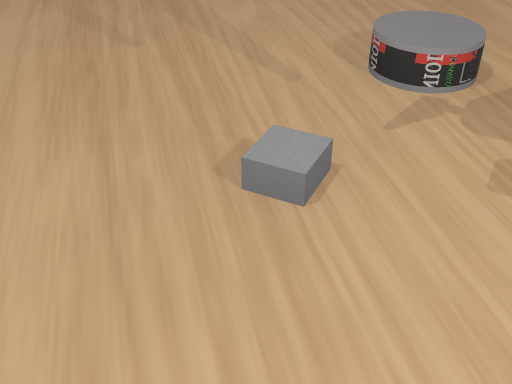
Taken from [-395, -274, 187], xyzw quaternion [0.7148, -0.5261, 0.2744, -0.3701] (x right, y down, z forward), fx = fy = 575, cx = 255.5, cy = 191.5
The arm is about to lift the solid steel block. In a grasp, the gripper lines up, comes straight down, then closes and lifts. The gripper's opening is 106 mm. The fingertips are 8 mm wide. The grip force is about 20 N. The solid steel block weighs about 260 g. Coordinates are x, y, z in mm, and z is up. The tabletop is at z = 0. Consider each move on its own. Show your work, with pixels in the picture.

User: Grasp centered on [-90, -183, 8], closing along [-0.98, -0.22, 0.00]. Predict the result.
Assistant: Open fingertips: [253, 180] and [266, 97]
Their height above the table: 8 mm
Way in: a finger hits the solid steel block at [260, 162].
Answer: A finger hits the solid steel block on the way in.

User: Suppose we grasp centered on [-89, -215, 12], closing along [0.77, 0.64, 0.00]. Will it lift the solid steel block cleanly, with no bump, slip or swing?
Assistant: Open fingertips: [275, 99] and [354, 179]
Their height above the table: 12 mm
Way in: clear.
The fingers overlap it by 9 mm from their tips.
They only catch its edge, so the first finger pushes it aside.
Answer: No

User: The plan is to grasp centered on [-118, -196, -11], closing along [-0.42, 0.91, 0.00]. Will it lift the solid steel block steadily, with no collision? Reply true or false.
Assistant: Open fingertips: [178, 192] and [351, 179]
Their height above the table: -11 mm
Way in: a finger hits the table at [175, 181].
Answer: false

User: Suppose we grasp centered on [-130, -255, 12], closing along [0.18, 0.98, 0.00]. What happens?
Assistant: Open fingertips: [277, 157] and [465, 209]
Their height above the table: 12 mm
Way in: a finger hits the solid steel block at [272, 146].
Answer: A finger hits the solid steel block on the way in.

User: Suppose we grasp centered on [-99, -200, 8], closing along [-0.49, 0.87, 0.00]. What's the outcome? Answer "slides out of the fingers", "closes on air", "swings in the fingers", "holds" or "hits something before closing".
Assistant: Open fingertips: [195, 153] and [363, 135]
Their height above the table: 8 mm
Way in: clear.
The fingers overlap it by 13 mm from their tips.
They meet a corner or a slope.
That's too steep for friction to hold.
Answer: slides out of the fingers
